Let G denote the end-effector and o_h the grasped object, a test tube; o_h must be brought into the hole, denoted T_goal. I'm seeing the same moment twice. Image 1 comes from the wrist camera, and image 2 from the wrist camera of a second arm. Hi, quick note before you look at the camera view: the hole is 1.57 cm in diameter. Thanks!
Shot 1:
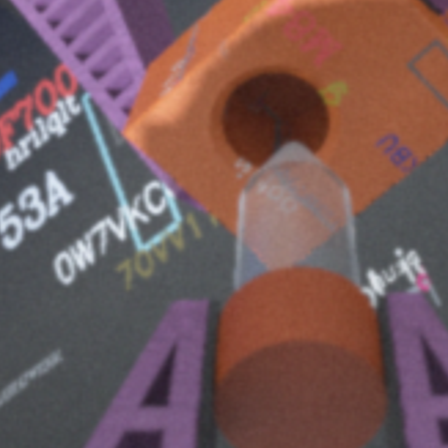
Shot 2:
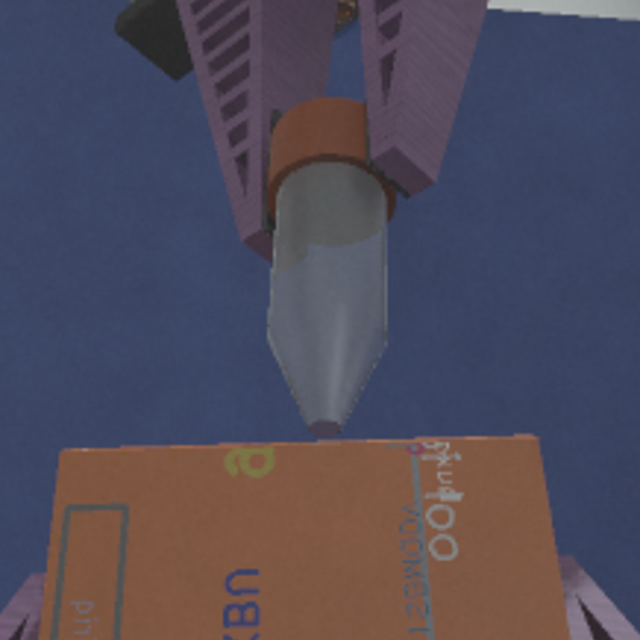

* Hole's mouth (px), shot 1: (275, 126)
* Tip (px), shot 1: (293, 153)
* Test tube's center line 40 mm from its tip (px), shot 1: (299, 368)
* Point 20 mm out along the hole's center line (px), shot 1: (270, 192)
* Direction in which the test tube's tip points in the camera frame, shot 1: [-0.04, -0.44, 0.90]
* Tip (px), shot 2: (324, 429)
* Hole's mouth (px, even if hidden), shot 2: (349, 502)
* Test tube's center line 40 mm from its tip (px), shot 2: (332, 170)
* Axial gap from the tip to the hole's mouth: 0.009 m
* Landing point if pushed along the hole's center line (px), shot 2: (328, 510)
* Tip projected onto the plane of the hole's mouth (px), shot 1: (294, 125)

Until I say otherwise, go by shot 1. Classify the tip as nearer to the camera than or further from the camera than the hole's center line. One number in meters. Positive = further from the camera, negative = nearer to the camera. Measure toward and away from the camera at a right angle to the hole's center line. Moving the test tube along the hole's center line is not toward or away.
0.000

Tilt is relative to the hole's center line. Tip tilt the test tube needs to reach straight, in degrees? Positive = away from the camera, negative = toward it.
+7°

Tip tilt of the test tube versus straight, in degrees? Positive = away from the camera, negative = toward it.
-7°

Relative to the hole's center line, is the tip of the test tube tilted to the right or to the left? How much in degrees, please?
Left, 2°

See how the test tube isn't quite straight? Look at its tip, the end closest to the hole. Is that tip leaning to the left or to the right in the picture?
Left

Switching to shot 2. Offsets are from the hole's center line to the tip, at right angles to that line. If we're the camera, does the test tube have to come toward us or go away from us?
toward us
